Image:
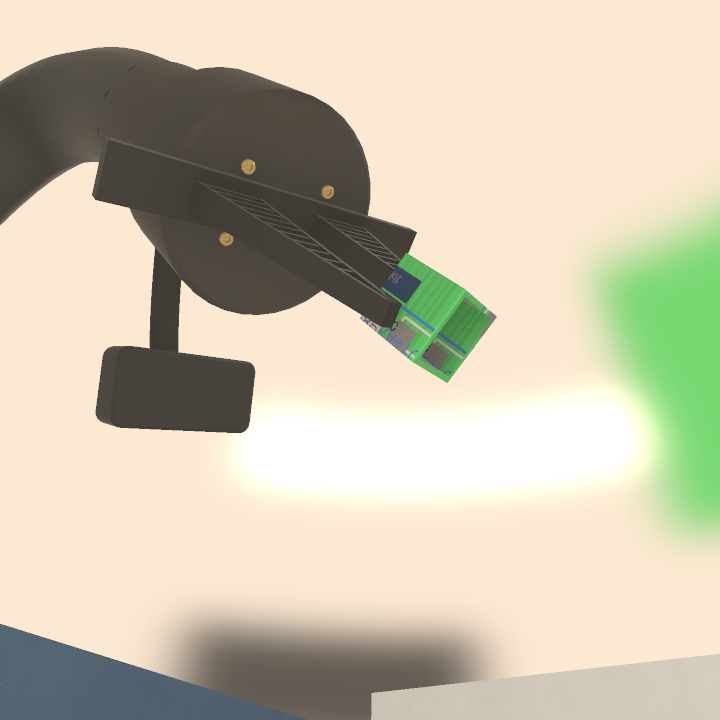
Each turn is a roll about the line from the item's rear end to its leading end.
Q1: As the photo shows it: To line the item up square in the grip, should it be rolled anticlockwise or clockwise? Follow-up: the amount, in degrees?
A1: anticlockwise, 18°
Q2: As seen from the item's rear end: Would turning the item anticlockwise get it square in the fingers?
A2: no
